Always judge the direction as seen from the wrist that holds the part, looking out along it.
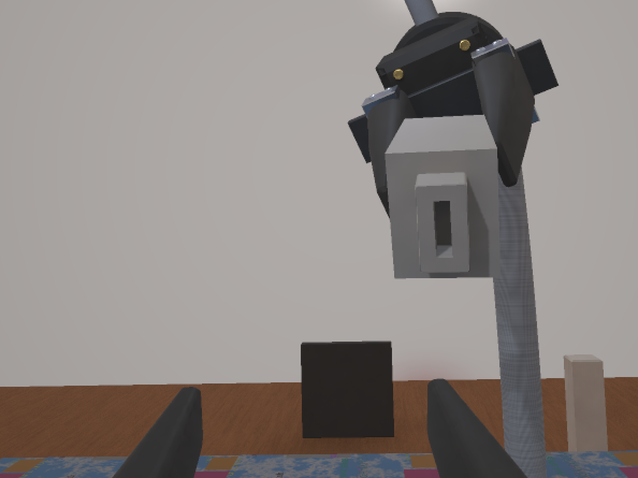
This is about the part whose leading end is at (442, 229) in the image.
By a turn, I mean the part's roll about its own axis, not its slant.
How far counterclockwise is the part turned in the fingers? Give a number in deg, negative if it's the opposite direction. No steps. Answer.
20

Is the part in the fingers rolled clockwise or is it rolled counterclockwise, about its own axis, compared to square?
Counterclockwise
